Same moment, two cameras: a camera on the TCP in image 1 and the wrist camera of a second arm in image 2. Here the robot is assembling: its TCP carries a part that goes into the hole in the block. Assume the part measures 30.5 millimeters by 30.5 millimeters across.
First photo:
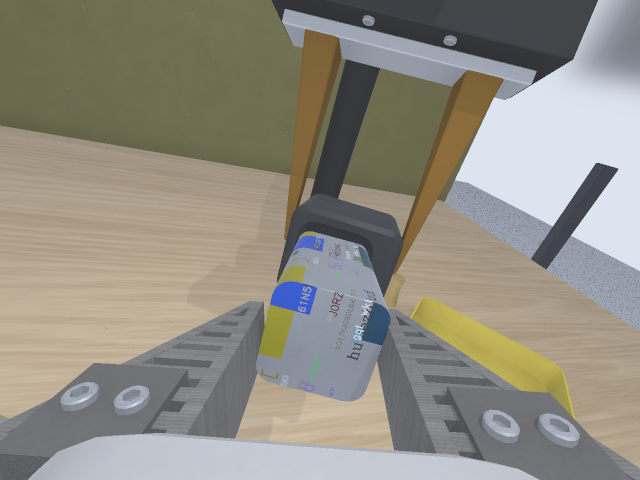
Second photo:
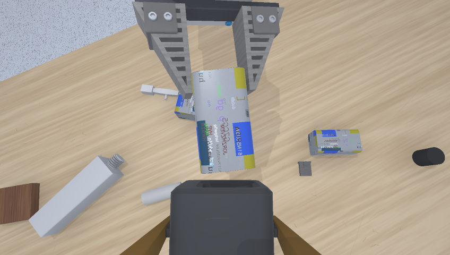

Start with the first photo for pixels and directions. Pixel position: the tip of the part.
(326,270)
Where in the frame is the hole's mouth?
(329,263)
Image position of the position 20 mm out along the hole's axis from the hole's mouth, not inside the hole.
(322,281)
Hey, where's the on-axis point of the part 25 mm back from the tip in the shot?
(324,294)
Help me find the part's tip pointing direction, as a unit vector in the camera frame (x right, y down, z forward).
[0.05, -0.25, 0.97]
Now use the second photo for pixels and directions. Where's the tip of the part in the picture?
(227,167)
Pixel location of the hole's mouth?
(227,183)
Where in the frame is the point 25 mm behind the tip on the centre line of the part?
(223,126)
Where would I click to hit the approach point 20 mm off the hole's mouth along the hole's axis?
(227,149)
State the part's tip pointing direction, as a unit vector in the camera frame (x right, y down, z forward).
[0.11, 0.99, -0.06]
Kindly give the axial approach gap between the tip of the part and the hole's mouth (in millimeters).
9
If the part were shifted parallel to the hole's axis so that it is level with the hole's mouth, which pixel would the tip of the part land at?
(227,183)
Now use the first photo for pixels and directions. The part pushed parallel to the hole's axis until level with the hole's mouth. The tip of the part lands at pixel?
(329,262)
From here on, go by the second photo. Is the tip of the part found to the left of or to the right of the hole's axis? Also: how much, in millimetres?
0 mm
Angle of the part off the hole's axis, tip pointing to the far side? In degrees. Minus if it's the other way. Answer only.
4
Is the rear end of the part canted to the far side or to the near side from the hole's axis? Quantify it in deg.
4° to the near side
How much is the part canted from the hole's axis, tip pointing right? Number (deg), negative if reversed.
6
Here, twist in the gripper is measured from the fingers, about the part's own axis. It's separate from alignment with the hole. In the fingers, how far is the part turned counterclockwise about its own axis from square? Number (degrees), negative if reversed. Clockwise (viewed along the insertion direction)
-13
